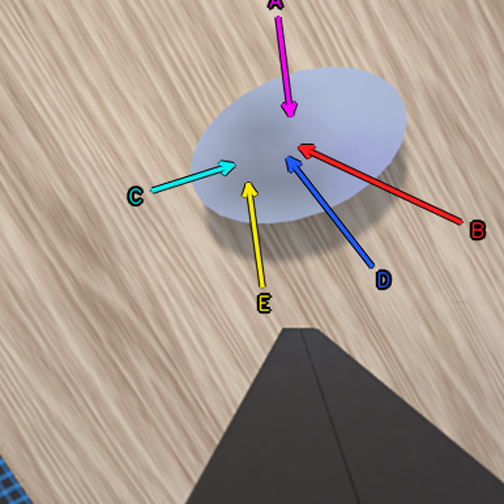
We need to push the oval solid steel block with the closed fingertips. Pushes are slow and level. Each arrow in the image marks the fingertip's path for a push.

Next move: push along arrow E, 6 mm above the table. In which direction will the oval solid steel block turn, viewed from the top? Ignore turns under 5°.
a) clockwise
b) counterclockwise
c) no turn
a
